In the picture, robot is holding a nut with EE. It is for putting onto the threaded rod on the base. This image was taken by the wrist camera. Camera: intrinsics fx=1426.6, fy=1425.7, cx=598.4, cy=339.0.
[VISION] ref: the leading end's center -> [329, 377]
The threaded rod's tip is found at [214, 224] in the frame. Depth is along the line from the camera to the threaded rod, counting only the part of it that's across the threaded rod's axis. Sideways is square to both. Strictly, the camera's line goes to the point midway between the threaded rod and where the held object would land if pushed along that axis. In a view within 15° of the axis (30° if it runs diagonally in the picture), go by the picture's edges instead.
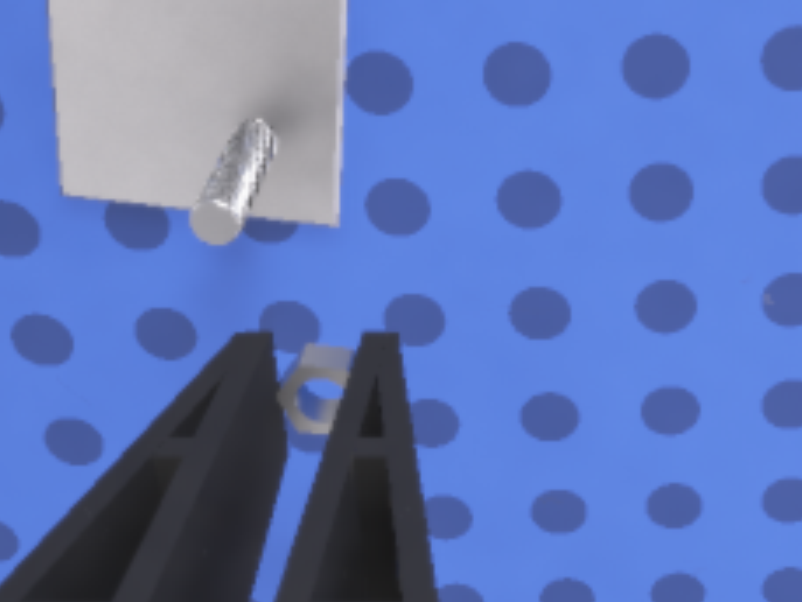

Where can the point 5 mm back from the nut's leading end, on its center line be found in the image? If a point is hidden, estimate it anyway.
[322, 400]

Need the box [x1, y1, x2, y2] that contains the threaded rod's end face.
[189, 201, 239, 246]

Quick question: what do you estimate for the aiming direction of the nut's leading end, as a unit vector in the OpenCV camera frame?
[0.00, -0.53, 0.85]

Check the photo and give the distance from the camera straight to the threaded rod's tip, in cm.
17.1 cm

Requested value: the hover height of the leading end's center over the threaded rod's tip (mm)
2.0

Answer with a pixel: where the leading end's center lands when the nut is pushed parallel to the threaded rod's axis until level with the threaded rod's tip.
[331, 368]

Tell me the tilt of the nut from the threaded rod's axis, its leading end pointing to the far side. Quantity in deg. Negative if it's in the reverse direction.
0

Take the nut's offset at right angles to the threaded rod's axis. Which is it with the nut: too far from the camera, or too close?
Too far from the camera, 13.3 mm.
